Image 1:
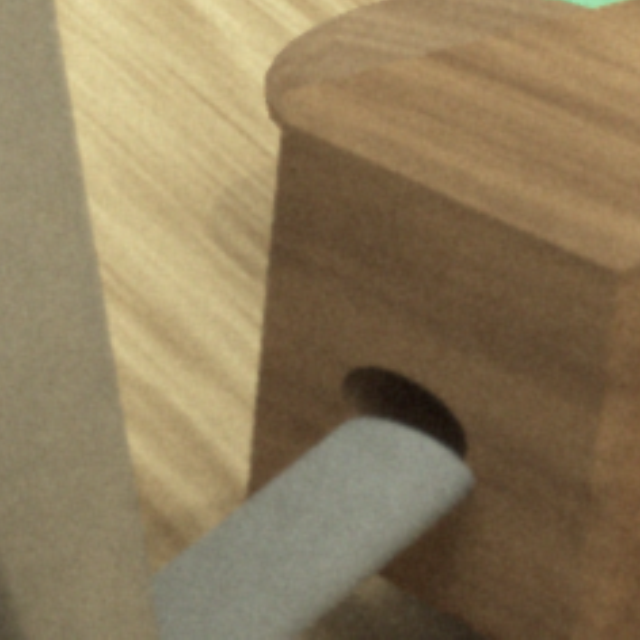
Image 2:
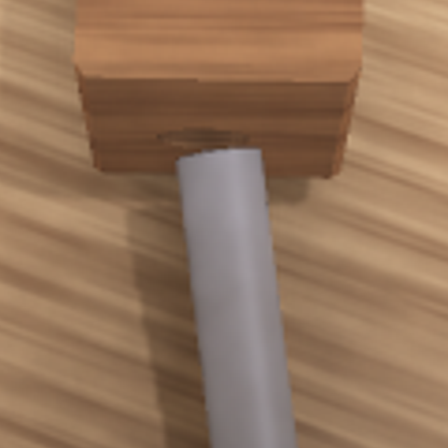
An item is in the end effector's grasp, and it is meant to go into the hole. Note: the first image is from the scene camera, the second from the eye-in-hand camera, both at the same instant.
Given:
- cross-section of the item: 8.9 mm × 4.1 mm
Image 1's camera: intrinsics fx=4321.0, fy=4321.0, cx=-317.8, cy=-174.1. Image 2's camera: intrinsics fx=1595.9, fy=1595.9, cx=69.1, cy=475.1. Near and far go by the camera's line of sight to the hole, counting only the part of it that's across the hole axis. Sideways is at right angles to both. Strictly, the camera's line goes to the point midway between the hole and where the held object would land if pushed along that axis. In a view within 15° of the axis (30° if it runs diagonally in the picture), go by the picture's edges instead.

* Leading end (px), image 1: (409, 456)
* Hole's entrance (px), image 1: (403, 416)
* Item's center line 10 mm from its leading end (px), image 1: (304, 541)
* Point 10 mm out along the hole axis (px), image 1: (276, 460)
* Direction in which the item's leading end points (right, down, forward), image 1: [0.67, -0.37, 0.64]
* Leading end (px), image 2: (218, 153)
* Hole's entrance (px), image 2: (204, 138)
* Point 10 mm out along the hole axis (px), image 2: (199, 231)
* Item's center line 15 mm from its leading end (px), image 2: (235, 296)
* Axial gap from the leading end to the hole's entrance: 0.9 mm
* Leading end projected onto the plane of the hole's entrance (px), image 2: (218, 145)
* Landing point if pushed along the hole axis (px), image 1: (420, 452)
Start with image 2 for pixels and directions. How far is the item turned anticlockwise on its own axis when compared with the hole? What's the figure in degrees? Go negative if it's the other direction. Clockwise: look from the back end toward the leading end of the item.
0
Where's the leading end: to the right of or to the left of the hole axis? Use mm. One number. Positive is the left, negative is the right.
-1.5
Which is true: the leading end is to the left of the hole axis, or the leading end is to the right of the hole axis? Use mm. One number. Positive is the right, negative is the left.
1.5
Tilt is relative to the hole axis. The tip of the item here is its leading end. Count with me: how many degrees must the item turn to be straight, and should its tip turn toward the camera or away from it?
10 degrees, away from the camera.
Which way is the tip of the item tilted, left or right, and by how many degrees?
Left, 10 degrees
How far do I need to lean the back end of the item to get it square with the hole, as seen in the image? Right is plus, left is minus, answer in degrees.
-10°
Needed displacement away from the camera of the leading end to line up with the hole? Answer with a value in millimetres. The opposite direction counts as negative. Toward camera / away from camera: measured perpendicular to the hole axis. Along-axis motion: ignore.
-1.5
